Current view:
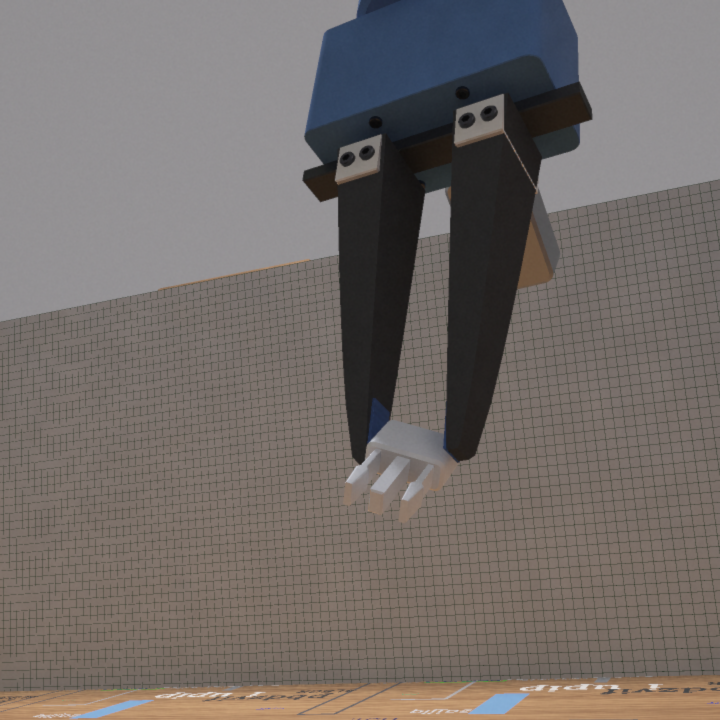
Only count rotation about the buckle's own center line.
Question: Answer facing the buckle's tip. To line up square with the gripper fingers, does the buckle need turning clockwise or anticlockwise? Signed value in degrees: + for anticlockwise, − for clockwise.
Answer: 26

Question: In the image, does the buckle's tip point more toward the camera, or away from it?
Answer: toward

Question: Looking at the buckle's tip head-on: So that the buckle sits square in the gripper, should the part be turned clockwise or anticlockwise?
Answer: anticlockwise

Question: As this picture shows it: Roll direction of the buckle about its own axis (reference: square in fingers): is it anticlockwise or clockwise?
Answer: clockwise
